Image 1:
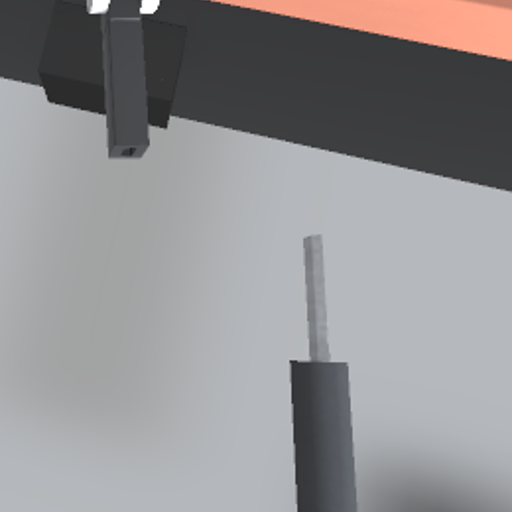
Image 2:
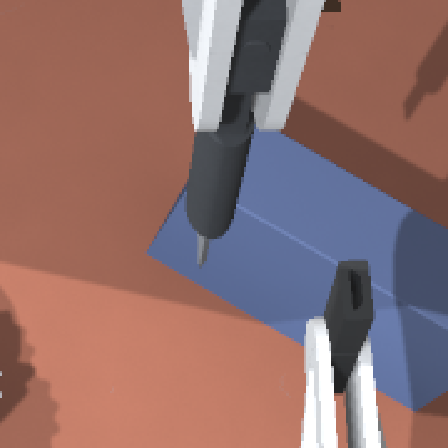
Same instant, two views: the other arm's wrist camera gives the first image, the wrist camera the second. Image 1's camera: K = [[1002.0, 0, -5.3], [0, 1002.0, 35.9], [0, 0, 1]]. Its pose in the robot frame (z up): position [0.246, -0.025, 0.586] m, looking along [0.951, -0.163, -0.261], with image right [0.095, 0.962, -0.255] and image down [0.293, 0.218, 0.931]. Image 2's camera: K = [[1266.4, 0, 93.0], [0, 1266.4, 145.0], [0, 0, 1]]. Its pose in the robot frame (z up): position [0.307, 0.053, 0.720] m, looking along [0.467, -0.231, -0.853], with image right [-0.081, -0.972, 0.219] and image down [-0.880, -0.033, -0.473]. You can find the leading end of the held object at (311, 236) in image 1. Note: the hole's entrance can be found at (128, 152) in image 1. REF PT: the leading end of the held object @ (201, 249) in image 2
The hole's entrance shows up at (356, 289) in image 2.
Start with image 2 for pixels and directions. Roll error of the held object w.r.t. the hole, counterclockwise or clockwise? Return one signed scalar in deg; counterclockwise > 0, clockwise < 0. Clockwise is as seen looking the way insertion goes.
0

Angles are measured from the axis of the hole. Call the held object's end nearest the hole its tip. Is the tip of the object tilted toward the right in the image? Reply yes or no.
no

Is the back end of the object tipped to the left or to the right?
right

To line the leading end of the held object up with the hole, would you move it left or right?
Right
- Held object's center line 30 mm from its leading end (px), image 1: (326, 500)
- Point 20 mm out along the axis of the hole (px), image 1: (137, 317)
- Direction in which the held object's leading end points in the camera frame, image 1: [0.04, -0.95, 0.30]
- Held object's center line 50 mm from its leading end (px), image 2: (237, 60)
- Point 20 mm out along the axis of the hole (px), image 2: (376, 233)
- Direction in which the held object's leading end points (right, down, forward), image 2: [0.00, 0.46, 0.89]
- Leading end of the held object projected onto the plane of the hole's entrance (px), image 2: (199, 278)
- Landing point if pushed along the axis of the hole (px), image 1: (302, 152)
